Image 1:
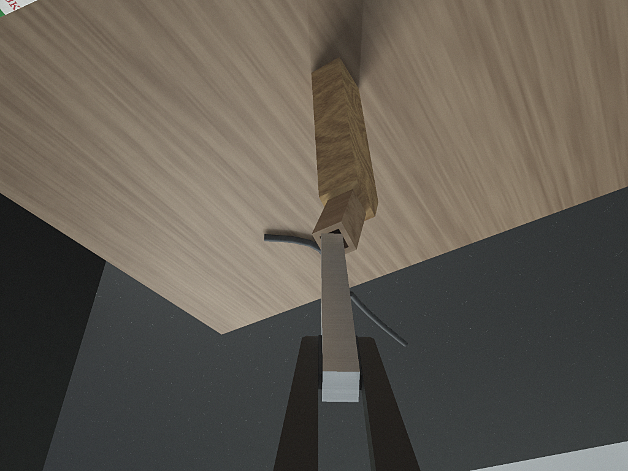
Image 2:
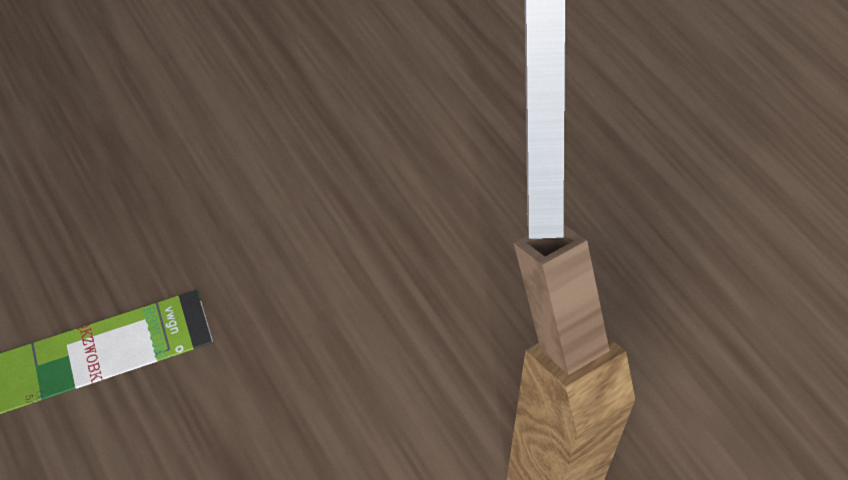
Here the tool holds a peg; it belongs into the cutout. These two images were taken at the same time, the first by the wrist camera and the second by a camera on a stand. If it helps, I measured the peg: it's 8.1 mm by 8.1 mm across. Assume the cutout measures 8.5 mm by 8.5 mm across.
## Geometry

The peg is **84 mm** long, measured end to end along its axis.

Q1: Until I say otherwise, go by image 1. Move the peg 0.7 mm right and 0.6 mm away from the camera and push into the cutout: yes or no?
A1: No. Swing the peg's back end 9° left and 8° away from the camera, pivoting on its tip. Roll it 29° counterclockwise, as seen from its back end. Then make that move, and push it straight in.
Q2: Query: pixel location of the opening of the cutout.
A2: [334, 241]
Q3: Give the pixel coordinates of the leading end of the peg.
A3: [331, 243]
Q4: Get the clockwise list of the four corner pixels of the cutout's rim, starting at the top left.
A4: [319, 236], [338, 228], [348, 247], [329, 254]
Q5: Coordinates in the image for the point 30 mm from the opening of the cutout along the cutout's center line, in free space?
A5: [319, 281]
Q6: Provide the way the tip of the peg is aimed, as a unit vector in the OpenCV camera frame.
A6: [0.01, -0.36, 0.93]
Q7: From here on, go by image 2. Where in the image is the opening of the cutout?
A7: [549, 241]
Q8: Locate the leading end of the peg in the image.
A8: [545, 229]
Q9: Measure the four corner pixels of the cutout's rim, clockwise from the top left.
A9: [526, 242], [554, 227], [574, 240], [545, 256]
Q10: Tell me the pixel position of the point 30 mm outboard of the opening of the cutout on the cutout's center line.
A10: [525, 135]
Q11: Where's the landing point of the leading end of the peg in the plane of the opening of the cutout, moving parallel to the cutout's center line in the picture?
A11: [547, 240]
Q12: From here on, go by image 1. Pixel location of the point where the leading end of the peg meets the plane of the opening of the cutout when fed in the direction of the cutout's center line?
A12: [332, 239]
